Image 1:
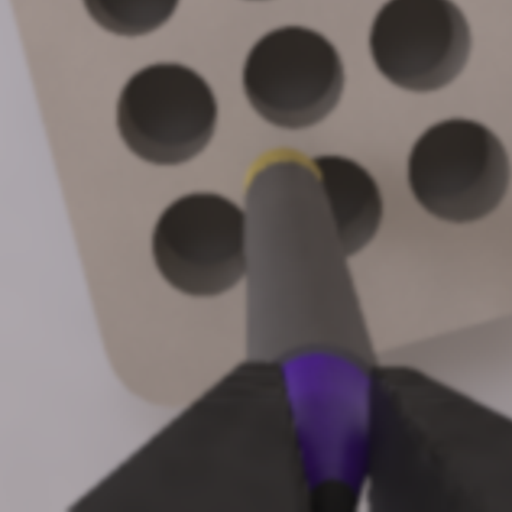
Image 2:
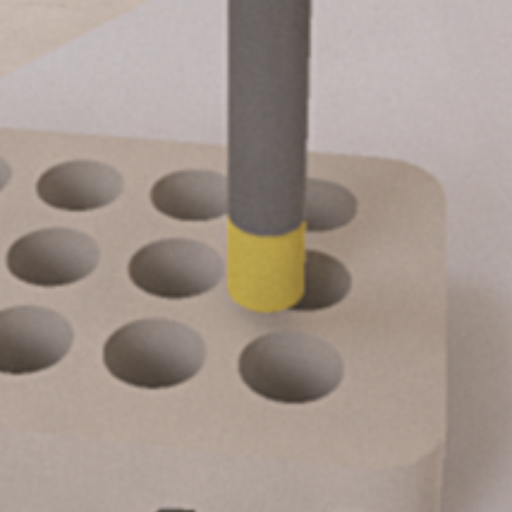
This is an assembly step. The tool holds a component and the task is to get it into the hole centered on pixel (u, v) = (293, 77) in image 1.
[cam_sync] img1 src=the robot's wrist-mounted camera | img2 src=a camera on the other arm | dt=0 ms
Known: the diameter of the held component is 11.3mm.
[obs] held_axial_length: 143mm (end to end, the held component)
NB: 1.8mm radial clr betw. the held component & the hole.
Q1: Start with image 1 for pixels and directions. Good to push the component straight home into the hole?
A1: No. Move the component 1.6 mm to the right and 15.5 mm toward the top of the picture. Then guide it straight in.
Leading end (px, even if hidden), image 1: (283, 186)
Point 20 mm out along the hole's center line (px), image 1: (298, 91)
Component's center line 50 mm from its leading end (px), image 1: (293, 252)
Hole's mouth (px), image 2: (176, 267)
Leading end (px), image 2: (265, 292)
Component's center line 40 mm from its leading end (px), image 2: (268, 58)
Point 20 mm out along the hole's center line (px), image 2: (174, 158)
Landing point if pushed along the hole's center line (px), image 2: (265, 300)
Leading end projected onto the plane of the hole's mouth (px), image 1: (283, 184)
